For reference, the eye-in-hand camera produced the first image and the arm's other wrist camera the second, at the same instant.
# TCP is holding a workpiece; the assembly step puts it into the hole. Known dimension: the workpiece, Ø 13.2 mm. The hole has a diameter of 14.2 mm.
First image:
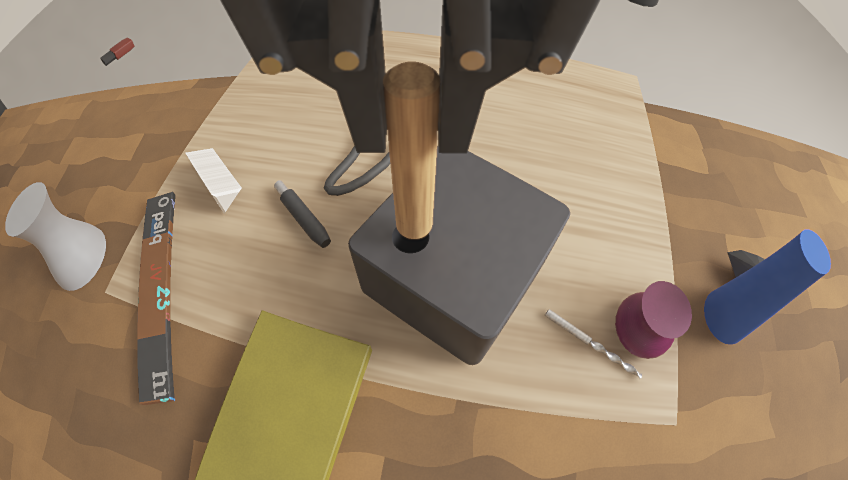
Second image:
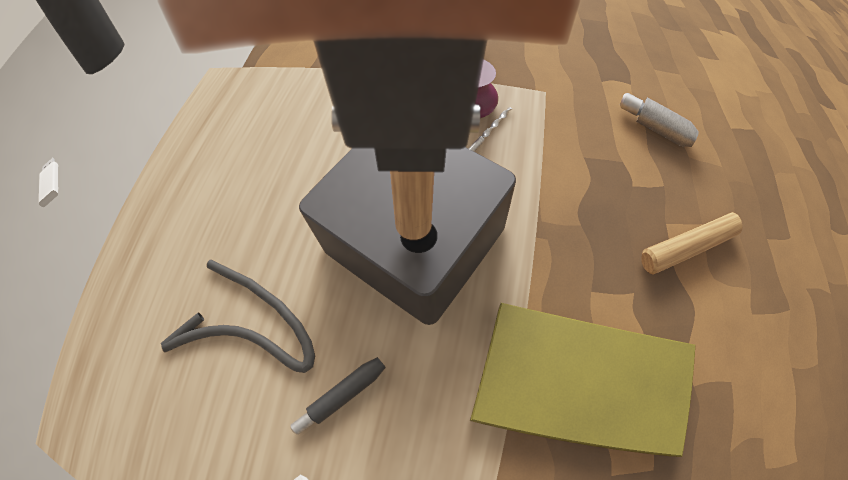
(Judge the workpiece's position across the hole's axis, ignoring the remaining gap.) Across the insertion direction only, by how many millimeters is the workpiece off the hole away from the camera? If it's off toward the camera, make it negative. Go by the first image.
+1.6 mm

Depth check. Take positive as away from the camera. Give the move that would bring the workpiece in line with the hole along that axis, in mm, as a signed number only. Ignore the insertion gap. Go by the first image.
-1.6

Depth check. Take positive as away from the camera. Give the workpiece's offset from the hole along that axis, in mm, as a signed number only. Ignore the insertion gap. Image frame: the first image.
+1.6

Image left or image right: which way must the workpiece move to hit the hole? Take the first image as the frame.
Image left

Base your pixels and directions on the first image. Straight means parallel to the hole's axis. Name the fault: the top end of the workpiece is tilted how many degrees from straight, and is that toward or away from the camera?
4 degrees toward the camera
